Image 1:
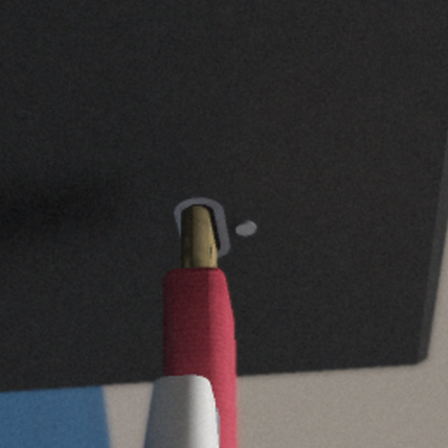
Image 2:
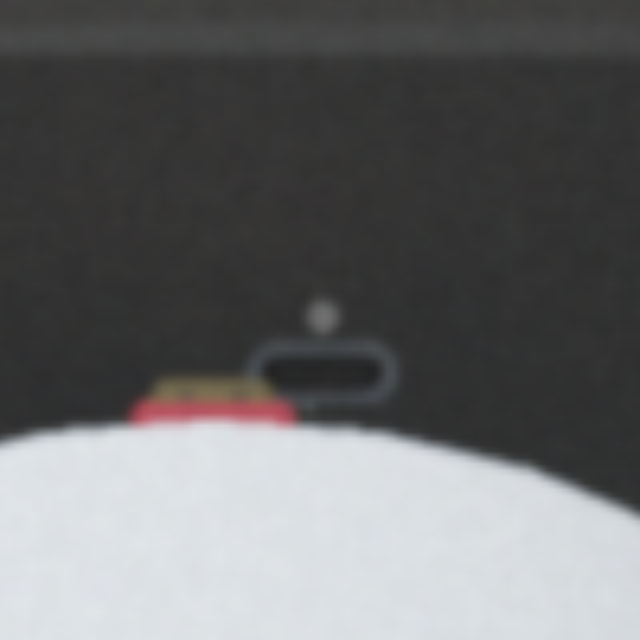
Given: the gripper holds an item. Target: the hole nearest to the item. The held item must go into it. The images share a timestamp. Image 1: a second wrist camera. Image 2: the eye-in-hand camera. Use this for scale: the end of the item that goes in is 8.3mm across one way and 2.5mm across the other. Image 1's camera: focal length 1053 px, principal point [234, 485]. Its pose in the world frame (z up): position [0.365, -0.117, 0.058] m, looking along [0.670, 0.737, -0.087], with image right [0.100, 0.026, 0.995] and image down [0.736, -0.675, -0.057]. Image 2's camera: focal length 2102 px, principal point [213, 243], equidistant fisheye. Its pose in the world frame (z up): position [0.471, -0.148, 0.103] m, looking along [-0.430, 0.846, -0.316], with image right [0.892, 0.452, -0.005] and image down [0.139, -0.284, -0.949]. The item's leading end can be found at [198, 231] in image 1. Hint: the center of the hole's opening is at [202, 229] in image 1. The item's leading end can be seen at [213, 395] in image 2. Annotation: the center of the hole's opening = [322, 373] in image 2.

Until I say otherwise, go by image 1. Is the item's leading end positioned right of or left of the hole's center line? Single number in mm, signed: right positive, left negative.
-0.4
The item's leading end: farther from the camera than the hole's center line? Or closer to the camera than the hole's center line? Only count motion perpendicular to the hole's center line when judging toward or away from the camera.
closer
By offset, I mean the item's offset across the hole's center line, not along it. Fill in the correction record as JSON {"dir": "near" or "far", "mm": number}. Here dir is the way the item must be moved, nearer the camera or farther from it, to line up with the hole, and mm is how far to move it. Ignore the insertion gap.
{"dir": "far", "mm": 7.7}
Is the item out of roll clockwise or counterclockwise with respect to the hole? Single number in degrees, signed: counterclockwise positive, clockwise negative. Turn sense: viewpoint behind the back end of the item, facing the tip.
0
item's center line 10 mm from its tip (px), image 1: [200, 327]
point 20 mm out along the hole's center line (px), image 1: [205, 412]
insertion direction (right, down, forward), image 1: [-0.02, -0.93, 0.36]
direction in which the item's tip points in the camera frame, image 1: [-0.02, -0.93, 0.36]
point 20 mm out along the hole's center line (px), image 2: [338, 494]
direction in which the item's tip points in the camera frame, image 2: [0.00, -0.32, 0.95]
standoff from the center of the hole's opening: 5.4 mm
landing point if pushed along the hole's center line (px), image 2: [213, 366]
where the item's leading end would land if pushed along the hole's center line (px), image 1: [198, 181]
